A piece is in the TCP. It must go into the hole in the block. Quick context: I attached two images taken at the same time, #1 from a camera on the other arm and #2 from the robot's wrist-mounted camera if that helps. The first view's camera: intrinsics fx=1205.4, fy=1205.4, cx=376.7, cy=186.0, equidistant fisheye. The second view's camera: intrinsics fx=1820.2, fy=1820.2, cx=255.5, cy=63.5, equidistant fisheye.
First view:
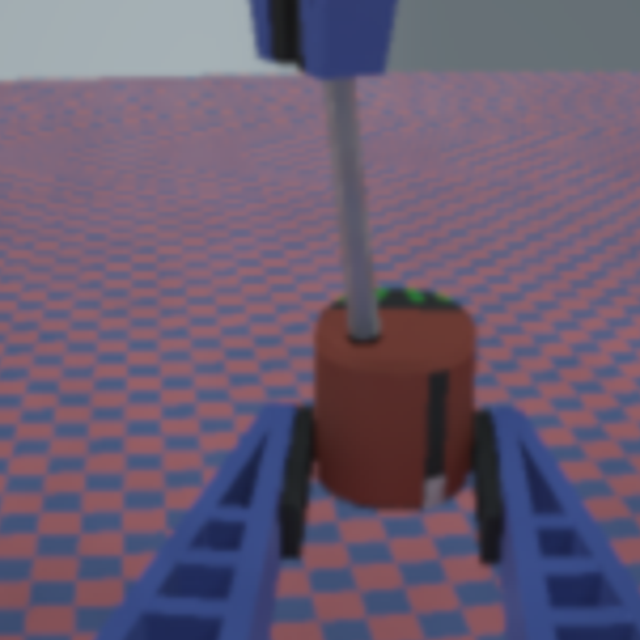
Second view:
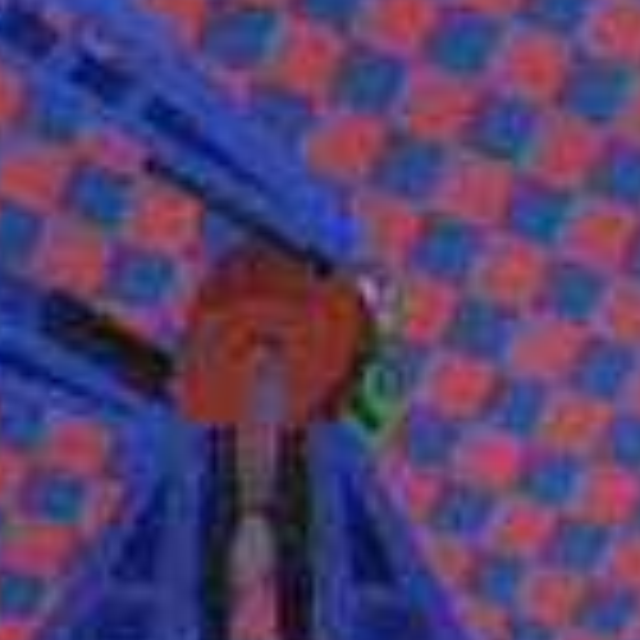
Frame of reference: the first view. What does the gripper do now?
Tilt the piece's back end 6 degrees right, pivoting on its tip. Roll it 8 degrees clockwise, as seen from its back end. Then guide it straight in.
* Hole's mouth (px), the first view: (364, 336)
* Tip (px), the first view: (364, 334)
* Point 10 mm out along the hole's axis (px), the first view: (364, 257)
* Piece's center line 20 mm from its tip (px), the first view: (348, 171)
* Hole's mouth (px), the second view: (262, 354)
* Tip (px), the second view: (262, 356)
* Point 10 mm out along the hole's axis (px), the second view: (254, 397)
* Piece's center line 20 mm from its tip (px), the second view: (258, 431)
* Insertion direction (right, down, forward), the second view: [0.08, -0.26, 0.96]
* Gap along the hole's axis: 0.3 mm
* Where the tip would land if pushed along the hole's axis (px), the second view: (262, 355)
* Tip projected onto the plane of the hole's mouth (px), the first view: (364, 336)
